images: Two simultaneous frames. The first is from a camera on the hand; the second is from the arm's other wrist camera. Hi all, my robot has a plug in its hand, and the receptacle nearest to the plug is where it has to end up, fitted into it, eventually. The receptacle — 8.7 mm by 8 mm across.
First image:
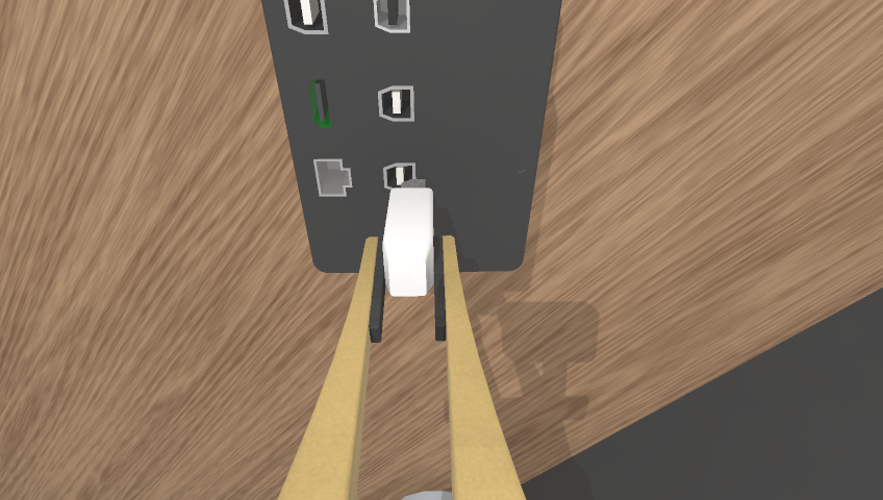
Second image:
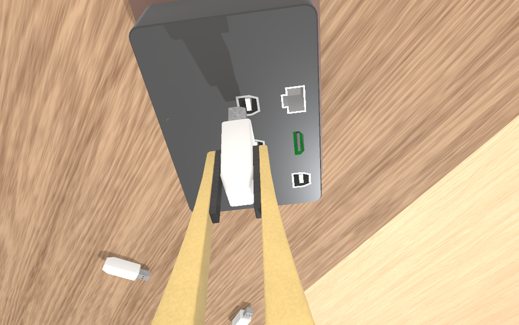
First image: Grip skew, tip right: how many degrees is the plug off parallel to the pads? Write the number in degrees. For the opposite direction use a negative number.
1
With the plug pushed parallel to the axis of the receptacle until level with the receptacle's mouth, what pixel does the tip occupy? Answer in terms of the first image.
(413, 179)
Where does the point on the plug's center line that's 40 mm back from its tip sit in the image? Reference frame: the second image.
(239, 183)
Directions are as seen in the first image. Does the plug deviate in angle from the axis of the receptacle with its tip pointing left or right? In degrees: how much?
Right, 1°
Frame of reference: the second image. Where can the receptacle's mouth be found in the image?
(248, 105)
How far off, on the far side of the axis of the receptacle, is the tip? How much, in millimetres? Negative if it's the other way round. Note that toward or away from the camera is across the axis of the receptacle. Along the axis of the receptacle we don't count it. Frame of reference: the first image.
0
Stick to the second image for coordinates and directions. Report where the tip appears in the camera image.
(238, 113)
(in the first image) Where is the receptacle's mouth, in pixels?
(399, 177)
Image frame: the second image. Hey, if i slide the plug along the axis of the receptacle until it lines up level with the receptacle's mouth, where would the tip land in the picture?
(238, 105)
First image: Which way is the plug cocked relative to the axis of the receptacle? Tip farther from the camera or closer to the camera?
Farther
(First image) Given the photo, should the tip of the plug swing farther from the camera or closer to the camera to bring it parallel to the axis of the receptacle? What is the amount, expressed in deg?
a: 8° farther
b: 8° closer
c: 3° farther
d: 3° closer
b
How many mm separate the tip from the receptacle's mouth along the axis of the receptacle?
7 mm
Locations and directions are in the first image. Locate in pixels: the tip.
(413, 190)
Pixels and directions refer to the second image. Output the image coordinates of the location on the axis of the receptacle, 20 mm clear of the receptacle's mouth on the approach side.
(248, 130)
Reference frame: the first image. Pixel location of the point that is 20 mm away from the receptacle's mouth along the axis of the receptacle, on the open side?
(397, 215)
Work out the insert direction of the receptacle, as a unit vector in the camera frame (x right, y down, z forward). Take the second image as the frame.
[-0.02, -0.63, 0.78]
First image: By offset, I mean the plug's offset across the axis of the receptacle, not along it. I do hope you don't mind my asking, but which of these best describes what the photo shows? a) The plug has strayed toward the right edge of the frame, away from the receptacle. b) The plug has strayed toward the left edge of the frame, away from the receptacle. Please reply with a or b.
a
